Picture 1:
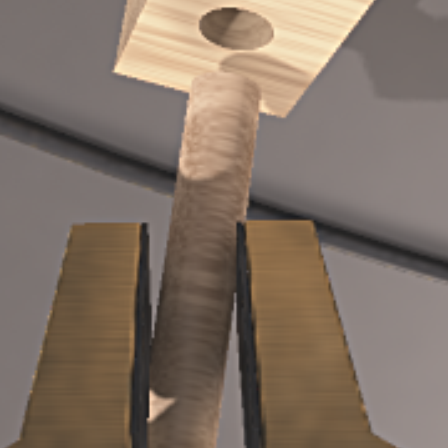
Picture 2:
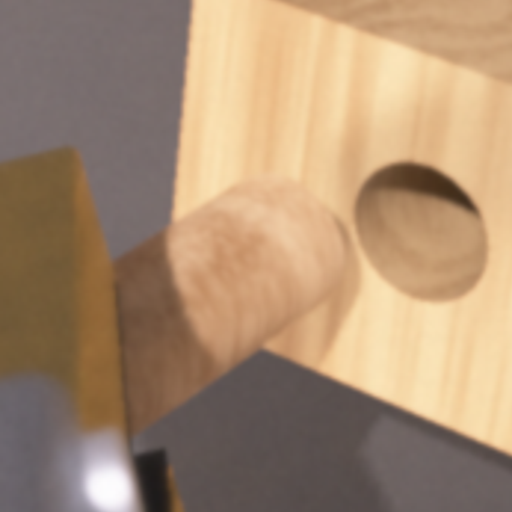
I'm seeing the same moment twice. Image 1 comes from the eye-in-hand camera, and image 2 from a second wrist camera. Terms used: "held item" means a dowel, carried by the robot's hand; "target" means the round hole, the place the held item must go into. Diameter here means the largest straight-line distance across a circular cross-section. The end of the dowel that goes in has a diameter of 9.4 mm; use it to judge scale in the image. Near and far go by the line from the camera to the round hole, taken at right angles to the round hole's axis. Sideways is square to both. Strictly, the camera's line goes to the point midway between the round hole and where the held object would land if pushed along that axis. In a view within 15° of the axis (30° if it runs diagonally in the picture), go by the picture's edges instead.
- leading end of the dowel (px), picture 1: [226, 89]
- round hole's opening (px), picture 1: [236, 29]
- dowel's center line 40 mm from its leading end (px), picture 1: [184, 383]
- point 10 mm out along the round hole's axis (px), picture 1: [226, 97]
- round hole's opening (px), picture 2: [420, 232]
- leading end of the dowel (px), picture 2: [282, 241]
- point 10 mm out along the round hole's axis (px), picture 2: [339, 296]
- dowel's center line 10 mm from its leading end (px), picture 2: [188, 304]
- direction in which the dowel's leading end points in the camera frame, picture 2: [0.63, -0.40, 0.67]
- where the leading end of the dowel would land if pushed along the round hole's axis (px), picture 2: [319, 214]
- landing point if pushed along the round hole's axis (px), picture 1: [230, 60]
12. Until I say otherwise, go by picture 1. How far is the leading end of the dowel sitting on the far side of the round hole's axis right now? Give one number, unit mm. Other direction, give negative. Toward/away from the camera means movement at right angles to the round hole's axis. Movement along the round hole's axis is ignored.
7
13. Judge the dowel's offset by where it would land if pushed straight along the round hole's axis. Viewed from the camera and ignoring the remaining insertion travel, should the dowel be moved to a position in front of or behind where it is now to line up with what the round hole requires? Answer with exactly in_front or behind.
in_front
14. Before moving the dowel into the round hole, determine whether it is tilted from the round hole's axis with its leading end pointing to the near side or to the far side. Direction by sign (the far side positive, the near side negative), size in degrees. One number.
-3.6
